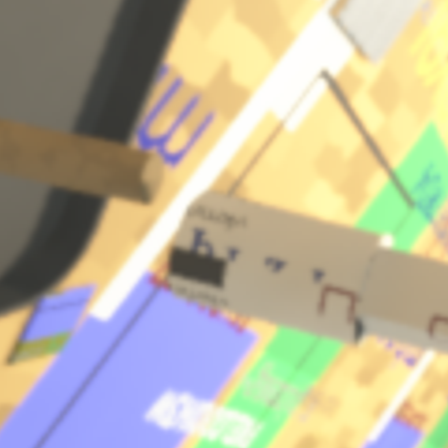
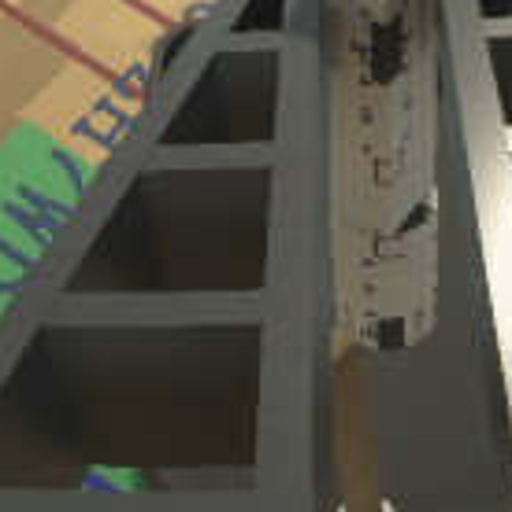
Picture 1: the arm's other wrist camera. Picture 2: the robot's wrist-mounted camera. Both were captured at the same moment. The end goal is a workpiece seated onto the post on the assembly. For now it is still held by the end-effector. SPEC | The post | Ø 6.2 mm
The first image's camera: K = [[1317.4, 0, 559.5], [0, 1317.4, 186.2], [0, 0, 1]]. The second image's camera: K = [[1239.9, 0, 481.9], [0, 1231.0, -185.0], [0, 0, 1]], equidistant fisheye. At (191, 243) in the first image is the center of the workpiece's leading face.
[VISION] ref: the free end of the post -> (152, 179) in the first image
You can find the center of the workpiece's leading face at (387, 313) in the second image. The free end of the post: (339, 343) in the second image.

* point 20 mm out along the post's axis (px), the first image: (320, 215)
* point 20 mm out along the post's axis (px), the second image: (326, 244)
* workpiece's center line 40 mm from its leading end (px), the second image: (380, 83)
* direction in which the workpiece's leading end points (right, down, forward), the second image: [-0.03, 0.90, 0.44]
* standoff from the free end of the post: 0.005 m
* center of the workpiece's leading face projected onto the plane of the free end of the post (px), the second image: (389, 338)
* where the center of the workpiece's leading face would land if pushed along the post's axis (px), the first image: (147, 233)
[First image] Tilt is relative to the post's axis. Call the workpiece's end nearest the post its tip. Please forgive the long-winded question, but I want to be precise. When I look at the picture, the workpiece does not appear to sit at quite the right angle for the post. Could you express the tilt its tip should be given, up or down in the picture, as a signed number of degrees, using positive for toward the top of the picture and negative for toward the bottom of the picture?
-2°
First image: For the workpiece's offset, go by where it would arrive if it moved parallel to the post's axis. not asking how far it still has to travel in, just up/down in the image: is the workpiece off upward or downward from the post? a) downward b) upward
a
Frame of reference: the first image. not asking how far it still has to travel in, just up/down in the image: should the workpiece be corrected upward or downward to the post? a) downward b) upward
b
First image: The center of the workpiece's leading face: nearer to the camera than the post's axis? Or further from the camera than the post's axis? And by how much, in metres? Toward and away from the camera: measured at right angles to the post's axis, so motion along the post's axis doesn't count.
further, 0.002 m
